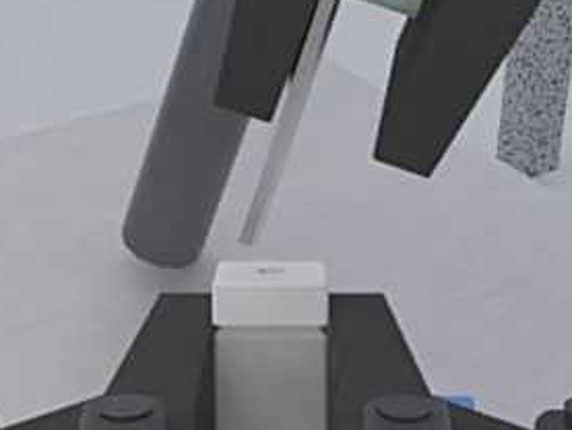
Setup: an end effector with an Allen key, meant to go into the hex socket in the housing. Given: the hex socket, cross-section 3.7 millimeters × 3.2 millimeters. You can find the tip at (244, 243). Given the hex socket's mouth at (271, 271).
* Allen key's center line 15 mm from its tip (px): (286, 119)
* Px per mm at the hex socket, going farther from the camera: 1.8
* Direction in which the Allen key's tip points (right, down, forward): [-0.32, 0.95, 0.06]
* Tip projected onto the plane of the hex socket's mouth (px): (244, 264)
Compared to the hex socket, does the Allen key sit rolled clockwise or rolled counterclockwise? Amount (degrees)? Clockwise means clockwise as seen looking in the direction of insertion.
Hard to tell from this view: probably between 27.0° clockwise and 10.0° counterclockwise. A closer look or another angle would help.
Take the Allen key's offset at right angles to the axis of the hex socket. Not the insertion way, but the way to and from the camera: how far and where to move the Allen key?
4 mm closer to the camera
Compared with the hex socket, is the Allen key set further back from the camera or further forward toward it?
Further back
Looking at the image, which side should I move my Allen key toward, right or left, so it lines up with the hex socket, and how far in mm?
Right, 3 mm
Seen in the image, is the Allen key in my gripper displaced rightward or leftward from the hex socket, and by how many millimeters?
Leftward, 3 mm
